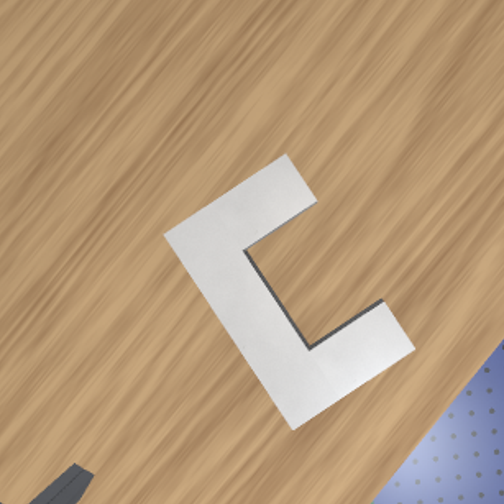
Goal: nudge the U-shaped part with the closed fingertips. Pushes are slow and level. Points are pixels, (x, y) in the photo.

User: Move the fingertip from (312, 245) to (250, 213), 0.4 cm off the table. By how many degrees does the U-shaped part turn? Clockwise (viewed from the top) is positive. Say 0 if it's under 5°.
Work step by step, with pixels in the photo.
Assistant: In the photo, it goes mostly left.
The center of mass is at (279, 297).
The push's line passes above the center of mass.
Pushing left, above the center of mass, turns it counterclockwise.
Answer: -16
